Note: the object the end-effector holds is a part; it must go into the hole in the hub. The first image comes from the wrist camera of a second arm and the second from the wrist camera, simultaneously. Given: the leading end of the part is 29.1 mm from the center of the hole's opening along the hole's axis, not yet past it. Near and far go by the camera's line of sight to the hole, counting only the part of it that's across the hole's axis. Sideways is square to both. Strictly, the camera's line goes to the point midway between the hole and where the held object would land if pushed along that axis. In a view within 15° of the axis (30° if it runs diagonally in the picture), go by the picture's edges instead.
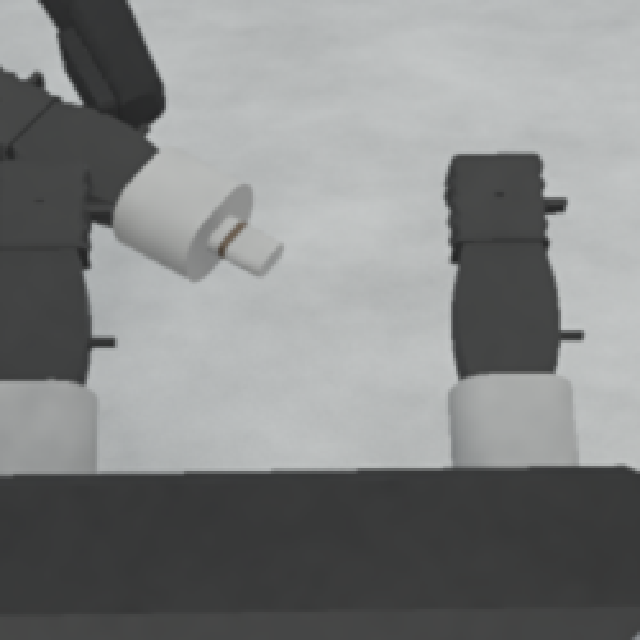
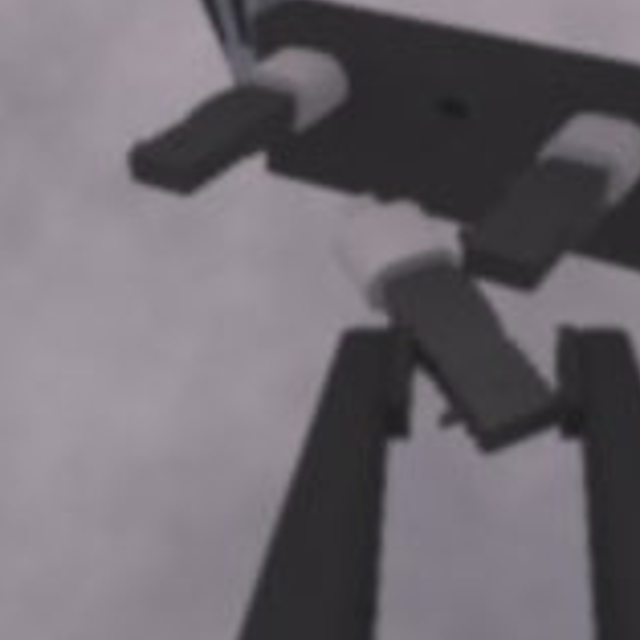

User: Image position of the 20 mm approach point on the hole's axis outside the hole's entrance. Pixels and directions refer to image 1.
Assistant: (271, 319)

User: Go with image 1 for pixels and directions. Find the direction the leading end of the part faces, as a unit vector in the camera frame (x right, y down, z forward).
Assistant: [0.81, 0.51, -0.27]

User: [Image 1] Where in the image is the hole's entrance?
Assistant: (274, 487)

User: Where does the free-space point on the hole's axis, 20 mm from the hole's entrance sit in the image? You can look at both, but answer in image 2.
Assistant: (389, 160)

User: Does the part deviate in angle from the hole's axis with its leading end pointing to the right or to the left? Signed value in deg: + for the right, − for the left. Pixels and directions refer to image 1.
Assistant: 54

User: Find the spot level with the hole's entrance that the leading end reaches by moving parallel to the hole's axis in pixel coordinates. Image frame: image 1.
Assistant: (276, 496)

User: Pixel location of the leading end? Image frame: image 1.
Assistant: (271, 260)

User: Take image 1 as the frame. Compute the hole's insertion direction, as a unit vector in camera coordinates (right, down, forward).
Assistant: [0.01, 0.96, -0.26]

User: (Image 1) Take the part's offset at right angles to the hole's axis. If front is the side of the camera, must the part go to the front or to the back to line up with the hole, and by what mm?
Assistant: To the front, 2.8 mm.

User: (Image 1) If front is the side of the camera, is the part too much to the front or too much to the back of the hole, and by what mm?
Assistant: Too much to the back, 2.8 mm.

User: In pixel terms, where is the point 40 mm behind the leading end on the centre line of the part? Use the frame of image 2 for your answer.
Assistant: (495, 390)

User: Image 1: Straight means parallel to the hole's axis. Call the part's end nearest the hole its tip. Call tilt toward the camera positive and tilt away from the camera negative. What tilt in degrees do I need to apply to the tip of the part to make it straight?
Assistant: -11°

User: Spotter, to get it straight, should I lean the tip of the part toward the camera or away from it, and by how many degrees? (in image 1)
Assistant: Away from the camera, 11°

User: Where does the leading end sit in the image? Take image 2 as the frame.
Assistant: (356, 204)

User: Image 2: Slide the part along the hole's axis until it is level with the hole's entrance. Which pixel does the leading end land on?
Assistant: (450, 126)

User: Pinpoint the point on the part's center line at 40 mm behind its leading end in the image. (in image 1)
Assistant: (8, 121)

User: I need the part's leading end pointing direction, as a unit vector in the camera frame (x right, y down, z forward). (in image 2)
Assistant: [-0.48, -0.65, 0.59]

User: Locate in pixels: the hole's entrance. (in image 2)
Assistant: (452, 109)
